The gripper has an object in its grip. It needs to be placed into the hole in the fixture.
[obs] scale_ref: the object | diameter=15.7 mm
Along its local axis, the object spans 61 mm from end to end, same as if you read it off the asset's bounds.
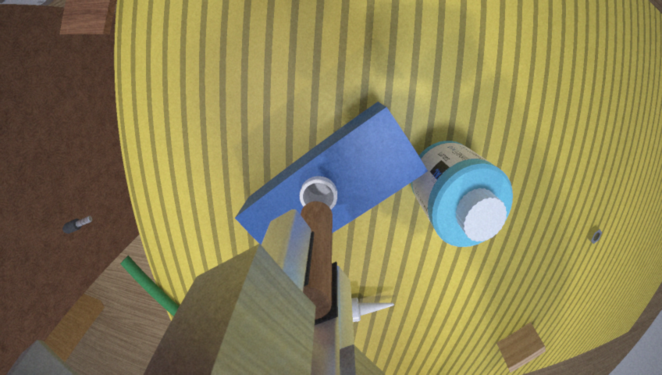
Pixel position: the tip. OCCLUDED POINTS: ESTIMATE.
[316, 214]

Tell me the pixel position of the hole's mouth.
[318, 197]

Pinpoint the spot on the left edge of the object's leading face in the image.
[302, 212]

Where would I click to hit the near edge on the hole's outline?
[320, 183]

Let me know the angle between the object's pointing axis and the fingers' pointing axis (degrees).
0

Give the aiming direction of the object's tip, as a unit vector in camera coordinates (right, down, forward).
[0.01, -0.39, 0.92]

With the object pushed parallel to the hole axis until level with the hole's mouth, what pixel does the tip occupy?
[318, 198]

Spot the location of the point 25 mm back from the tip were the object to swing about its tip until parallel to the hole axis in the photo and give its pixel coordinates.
[312, 243]

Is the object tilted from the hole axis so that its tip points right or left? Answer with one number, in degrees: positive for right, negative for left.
0

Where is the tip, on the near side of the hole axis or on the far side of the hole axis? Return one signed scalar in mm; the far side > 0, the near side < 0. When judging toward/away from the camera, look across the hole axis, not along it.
0.6
